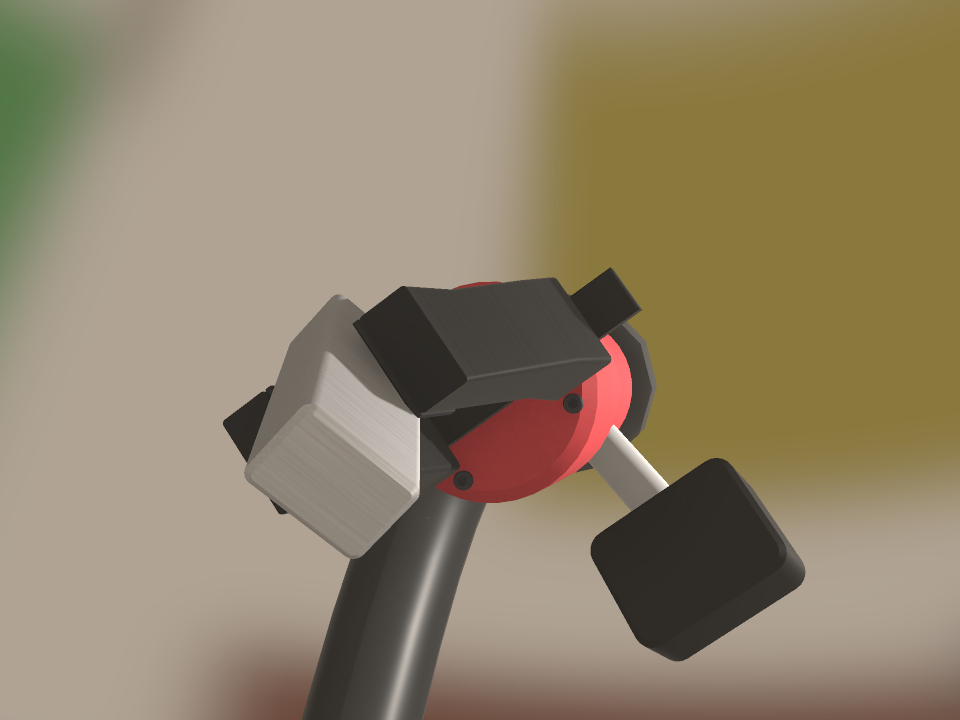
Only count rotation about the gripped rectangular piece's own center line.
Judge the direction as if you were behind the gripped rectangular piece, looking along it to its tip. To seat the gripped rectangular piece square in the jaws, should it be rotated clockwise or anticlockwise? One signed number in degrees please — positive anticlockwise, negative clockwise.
9.9
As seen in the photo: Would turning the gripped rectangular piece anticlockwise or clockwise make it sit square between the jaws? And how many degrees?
9.9° clockwise
